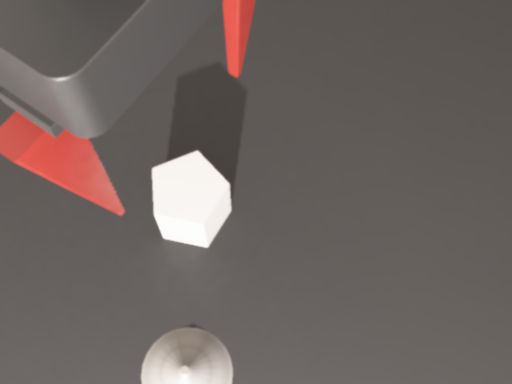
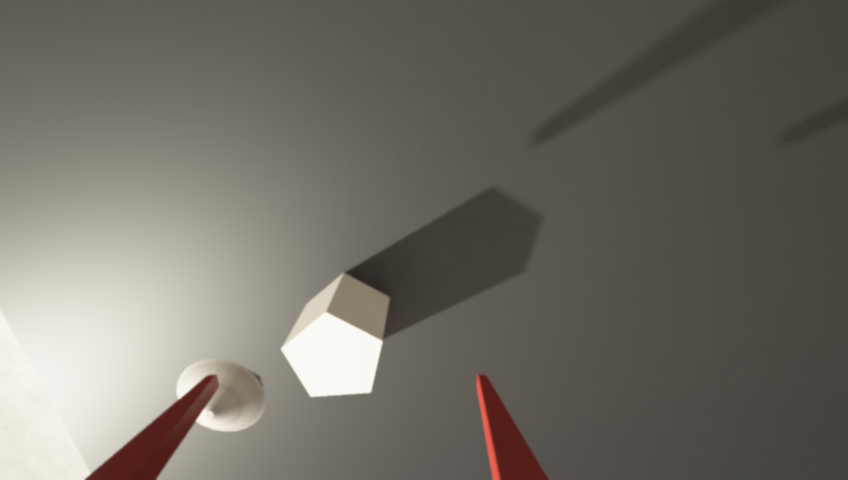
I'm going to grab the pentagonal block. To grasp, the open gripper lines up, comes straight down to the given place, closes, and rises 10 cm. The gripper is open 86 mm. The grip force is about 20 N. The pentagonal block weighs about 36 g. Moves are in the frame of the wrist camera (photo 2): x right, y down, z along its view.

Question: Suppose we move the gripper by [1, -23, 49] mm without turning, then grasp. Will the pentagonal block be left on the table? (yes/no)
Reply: yes

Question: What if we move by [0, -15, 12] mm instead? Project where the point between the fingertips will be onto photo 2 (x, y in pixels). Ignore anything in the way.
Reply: [353, 326]
